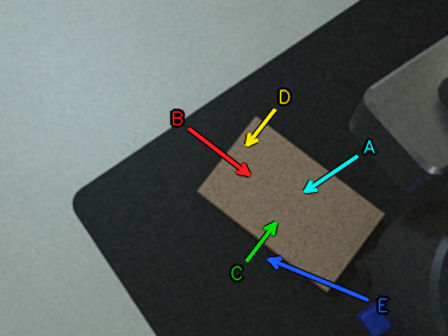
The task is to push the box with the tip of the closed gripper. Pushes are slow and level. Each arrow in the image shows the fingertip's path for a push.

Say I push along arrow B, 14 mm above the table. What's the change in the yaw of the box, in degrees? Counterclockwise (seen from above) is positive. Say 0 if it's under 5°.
0
